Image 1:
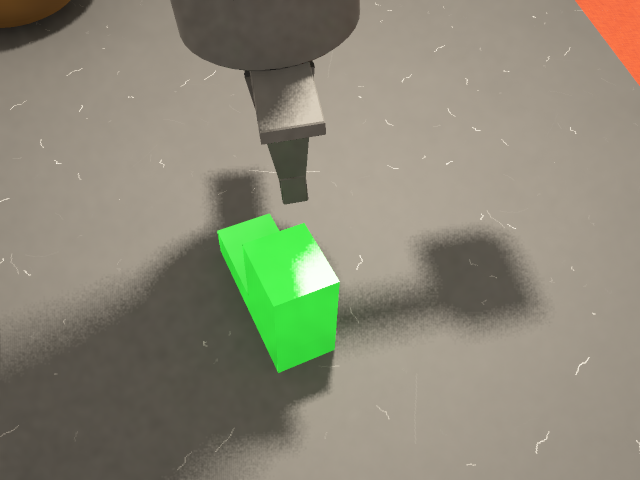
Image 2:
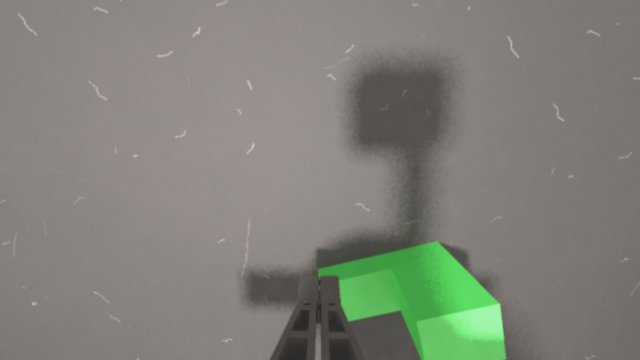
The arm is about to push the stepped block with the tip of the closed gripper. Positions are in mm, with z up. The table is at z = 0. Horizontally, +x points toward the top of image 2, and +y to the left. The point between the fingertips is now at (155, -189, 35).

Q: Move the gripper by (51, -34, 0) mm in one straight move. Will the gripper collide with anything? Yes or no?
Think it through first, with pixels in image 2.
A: Path of the gripper's tip: (319, 285) to (390, 191)
Height above the table: 35 mm to 35 mm
Nothing is in the way.
Answer: No
